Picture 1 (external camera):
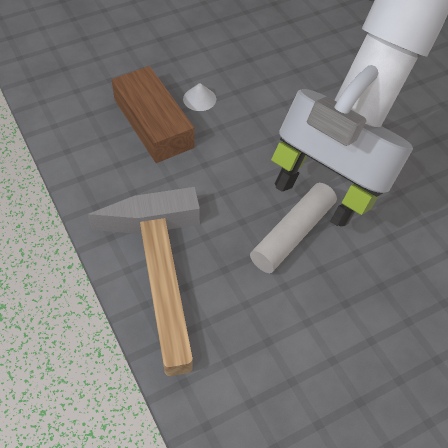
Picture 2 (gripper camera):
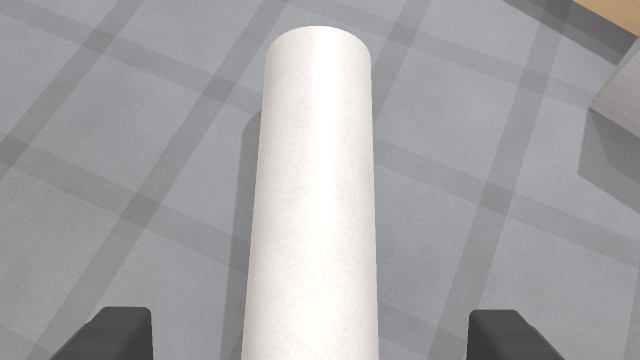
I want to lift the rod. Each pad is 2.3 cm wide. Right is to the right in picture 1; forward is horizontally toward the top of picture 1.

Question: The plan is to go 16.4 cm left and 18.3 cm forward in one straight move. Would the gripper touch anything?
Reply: Yes
